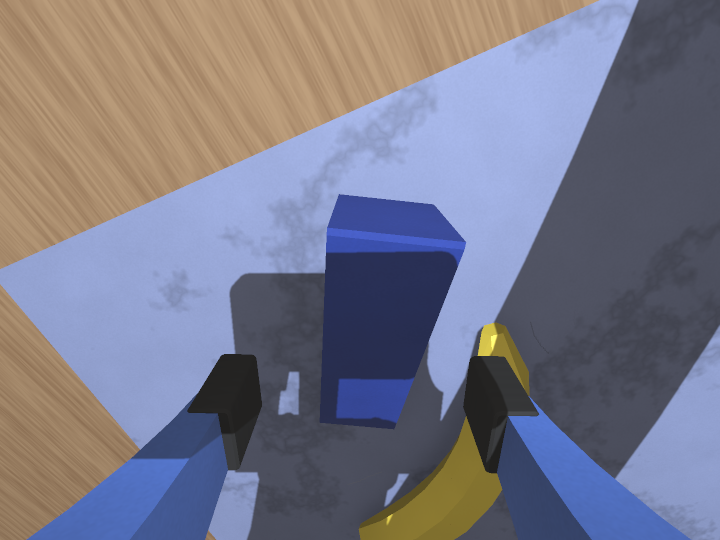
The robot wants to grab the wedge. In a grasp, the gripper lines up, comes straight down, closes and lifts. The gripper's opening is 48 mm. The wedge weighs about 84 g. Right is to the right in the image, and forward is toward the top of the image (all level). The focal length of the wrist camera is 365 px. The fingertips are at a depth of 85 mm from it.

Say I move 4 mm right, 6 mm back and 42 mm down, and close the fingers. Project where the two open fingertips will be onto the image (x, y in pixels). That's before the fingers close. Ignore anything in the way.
(305, 316) and (444, 317)

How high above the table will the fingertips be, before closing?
23 mm

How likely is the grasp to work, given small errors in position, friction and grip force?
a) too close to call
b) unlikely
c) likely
c
